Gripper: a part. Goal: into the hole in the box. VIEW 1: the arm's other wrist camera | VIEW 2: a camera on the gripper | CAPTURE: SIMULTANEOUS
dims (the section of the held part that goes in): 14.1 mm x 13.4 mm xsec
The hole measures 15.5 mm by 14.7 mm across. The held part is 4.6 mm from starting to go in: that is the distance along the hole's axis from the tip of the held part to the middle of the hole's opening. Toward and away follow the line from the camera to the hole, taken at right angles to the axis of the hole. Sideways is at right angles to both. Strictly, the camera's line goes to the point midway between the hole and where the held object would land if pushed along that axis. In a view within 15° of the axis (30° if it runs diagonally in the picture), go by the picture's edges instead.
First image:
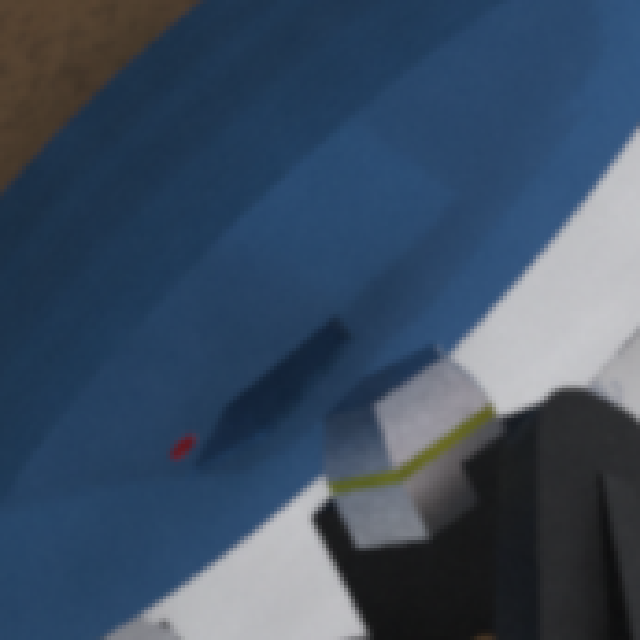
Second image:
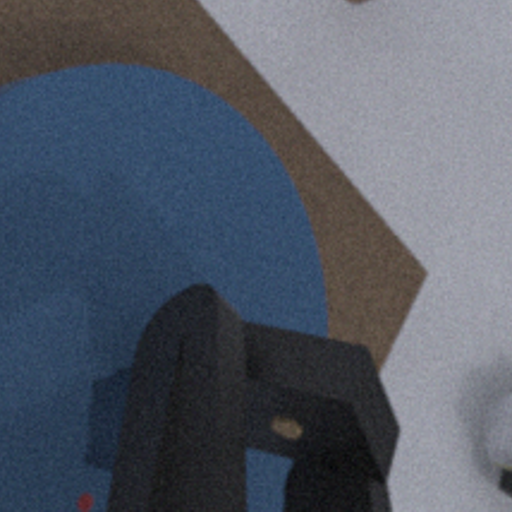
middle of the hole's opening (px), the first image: [275, 396]
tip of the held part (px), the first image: [387, 379]
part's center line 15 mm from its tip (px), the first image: [478, 562]
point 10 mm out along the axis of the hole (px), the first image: [362, 502]
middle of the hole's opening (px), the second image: [134, 420]
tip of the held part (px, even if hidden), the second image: [156, 364]
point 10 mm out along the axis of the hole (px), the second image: [176, 432]
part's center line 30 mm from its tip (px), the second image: [368, 414]
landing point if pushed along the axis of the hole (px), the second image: [138, 361]
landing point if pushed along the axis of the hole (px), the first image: [348, 334]
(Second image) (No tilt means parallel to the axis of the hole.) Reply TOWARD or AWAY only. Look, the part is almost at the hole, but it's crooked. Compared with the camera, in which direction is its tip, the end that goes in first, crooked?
TOWARD
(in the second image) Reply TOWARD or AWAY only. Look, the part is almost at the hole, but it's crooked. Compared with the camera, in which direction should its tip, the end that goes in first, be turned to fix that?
AWAY
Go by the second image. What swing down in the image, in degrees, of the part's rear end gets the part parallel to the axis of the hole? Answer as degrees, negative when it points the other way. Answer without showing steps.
-0.8
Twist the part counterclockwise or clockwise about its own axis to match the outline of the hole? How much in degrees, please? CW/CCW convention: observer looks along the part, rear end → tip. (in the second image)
clockwise, 1.6 degrees
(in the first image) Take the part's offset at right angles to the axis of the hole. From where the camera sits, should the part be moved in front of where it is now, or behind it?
in front
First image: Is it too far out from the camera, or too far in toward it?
Too far out from the camera, 2 mm.
